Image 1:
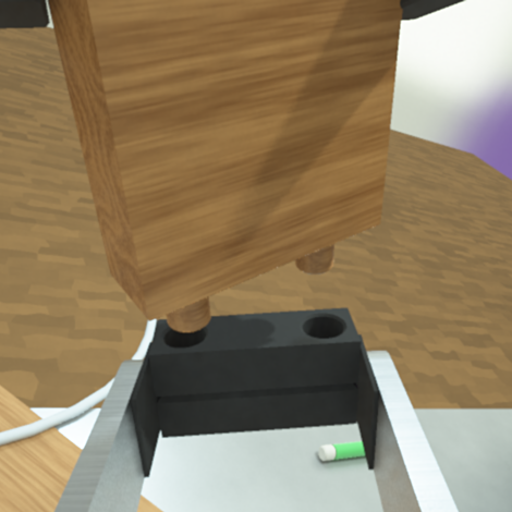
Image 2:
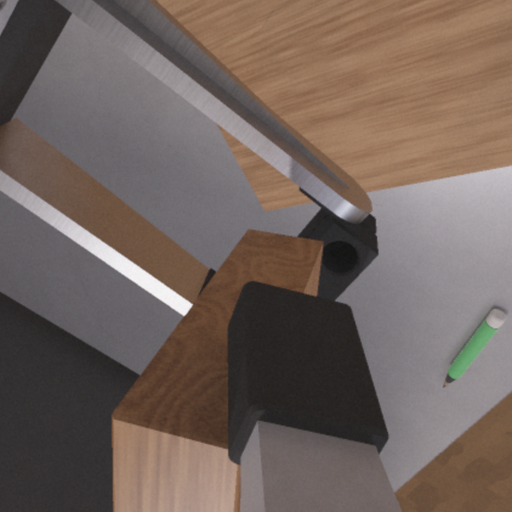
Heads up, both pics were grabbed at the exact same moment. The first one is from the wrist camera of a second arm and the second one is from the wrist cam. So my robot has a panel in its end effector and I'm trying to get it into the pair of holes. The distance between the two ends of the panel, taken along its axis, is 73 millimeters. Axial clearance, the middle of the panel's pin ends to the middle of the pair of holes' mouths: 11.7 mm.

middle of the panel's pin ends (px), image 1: (256, 291)
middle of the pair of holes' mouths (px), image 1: (254, 329)
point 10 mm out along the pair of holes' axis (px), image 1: (252, 288)
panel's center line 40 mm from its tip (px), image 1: (246, 83)
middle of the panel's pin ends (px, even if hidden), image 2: (284, 316)
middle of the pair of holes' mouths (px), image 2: (303, 297)
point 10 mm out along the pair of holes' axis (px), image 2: (299, 319)
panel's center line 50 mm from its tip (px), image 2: (222, 461)
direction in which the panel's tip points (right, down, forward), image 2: [0.29, -0.32, 0.90]
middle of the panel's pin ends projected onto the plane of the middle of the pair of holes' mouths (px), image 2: (288, 290)
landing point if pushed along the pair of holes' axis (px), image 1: (258, 340)

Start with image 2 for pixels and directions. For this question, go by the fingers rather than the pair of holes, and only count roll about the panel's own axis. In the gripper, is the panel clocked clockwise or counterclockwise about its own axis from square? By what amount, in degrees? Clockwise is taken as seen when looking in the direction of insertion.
counterclockwise, 15 deg

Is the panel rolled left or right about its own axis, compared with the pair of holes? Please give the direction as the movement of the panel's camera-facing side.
left

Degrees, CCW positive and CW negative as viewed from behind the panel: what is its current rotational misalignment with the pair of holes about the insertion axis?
31°

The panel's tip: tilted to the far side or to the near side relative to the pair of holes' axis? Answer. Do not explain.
far side

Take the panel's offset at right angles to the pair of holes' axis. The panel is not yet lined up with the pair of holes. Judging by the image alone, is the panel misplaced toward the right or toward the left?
Toward the left

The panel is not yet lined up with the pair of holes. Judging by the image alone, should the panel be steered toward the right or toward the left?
Toward the right
